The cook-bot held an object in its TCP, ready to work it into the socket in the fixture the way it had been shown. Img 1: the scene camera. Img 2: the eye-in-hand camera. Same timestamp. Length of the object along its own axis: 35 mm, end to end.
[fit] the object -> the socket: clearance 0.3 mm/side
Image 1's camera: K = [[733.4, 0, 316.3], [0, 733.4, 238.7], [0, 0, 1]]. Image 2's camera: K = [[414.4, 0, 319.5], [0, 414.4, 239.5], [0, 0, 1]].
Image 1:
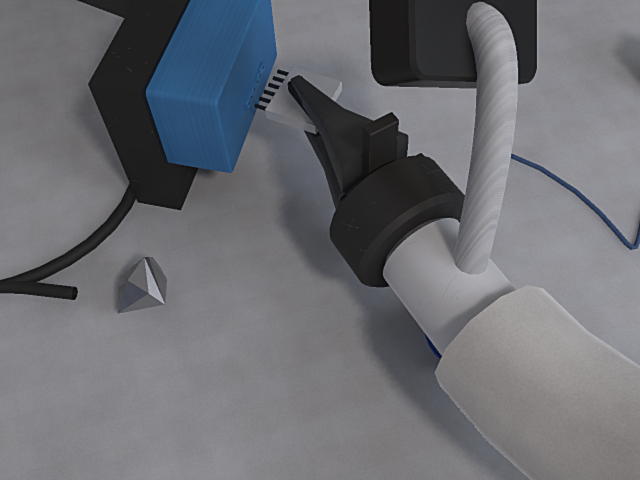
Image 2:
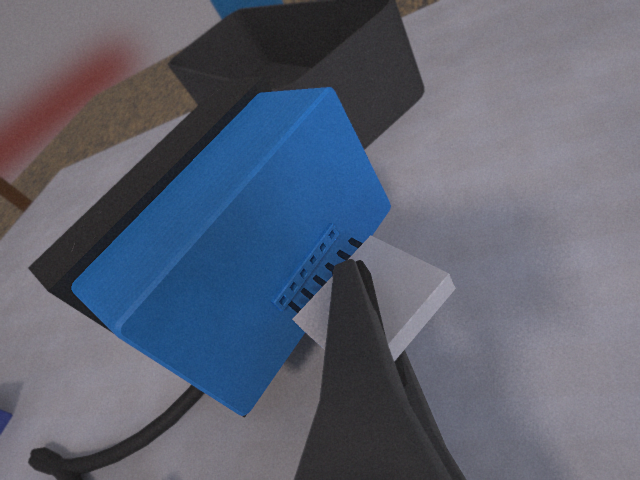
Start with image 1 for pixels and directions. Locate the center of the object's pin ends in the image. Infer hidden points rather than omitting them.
(266, 88)
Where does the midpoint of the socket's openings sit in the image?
(256, 86)
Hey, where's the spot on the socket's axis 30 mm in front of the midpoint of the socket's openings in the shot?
(313, 94)
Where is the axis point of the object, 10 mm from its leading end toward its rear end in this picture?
(284, 93)
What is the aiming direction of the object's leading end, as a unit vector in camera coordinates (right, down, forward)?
[-0.91, -0.33, 0.26]
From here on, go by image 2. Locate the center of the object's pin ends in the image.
(321, 271)
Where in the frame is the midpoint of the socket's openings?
(309, 266)
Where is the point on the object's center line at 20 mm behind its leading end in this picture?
(366, 302)
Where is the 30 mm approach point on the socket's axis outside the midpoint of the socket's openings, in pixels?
(391, 295)
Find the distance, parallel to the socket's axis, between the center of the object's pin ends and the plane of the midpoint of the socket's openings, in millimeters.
5 mm
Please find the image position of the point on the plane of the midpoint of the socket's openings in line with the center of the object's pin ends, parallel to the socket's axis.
(308, 267)
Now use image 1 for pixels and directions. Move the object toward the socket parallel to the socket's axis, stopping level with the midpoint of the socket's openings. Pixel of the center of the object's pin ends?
(256, 86)
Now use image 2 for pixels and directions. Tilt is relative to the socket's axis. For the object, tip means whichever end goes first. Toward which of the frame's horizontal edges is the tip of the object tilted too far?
Toward the top edge
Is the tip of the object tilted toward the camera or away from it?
away
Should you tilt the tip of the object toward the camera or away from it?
toward
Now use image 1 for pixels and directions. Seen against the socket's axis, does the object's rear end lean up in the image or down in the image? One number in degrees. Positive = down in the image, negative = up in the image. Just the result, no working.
8
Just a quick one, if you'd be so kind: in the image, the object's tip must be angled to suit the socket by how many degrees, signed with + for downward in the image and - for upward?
+8°
